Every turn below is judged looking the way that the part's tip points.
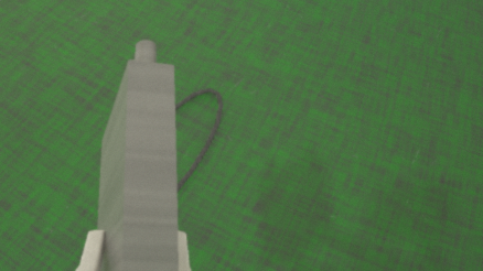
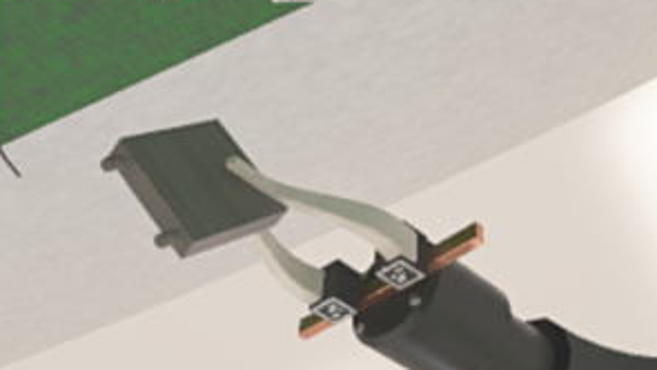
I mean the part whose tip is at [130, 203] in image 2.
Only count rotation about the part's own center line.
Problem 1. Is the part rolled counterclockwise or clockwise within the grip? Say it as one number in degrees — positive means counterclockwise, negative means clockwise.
-13
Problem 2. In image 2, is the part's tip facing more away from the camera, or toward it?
toward
